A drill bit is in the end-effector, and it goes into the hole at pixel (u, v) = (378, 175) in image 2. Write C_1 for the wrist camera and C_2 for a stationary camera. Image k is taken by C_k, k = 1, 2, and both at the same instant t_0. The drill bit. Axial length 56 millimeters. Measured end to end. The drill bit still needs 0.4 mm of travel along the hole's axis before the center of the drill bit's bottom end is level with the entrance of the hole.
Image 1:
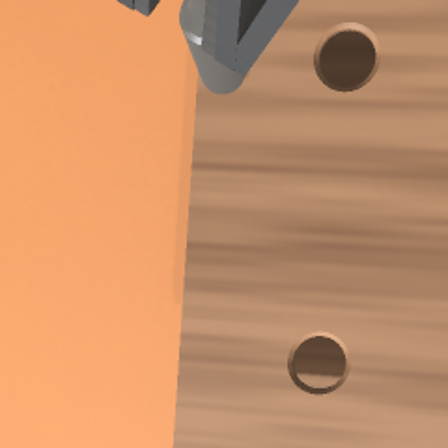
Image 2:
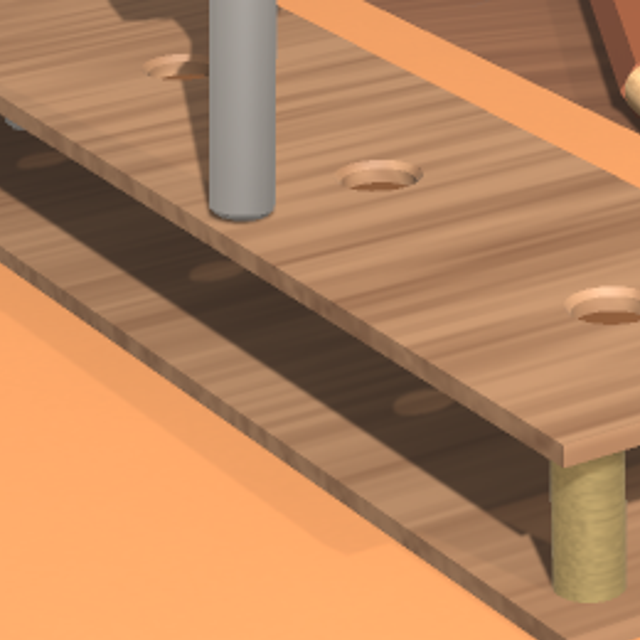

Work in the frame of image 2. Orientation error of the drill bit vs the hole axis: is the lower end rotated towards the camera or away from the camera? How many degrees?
towards, 4.5 deg

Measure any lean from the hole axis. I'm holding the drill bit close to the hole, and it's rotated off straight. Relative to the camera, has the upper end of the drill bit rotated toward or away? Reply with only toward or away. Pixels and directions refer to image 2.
away

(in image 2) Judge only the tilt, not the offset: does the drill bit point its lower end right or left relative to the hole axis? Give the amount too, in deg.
left, 4.1 deg

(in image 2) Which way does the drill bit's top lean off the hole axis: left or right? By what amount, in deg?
right, 4.1 deg

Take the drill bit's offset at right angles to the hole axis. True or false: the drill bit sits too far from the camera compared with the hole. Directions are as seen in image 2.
False

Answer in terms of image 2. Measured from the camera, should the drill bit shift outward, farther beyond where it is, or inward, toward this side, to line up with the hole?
Outward
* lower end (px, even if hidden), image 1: (223,71)
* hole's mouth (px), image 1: (346,57)
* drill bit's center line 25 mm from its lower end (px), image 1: (207,14)
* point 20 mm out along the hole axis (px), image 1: (334,18)
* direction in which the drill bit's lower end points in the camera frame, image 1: [0.13, -0.17, 0.98]
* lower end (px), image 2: (242,212)
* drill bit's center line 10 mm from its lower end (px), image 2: (242,78)
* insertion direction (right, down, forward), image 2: [0.00, 0.86, 0.50]
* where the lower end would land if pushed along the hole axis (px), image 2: (242,217)
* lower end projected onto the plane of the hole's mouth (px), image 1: (223,72)

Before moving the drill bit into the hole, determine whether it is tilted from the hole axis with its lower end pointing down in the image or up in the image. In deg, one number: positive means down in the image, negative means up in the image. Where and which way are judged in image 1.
1.6

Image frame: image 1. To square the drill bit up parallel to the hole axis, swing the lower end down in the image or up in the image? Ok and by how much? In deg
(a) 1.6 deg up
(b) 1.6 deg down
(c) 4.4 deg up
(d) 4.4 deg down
a
